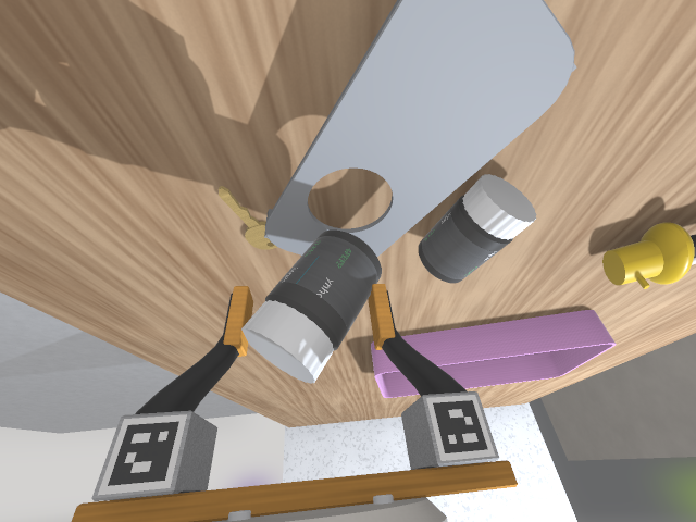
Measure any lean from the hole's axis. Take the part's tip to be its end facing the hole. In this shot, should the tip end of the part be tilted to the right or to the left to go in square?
It should be tilted to the left.
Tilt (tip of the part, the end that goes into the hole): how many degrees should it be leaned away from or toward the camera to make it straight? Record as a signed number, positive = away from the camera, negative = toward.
-7°
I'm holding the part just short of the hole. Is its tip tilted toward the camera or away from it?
Away from the camera.
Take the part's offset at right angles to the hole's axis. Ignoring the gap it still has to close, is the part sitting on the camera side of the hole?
No
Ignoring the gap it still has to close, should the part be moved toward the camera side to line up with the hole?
Yes
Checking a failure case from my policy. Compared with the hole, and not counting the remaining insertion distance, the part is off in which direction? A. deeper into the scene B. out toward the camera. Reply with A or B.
A
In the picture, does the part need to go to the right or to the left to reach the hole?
It needs to go to the right.
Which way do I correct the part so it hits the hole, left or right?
right
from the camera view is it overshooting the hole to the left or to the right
to the left
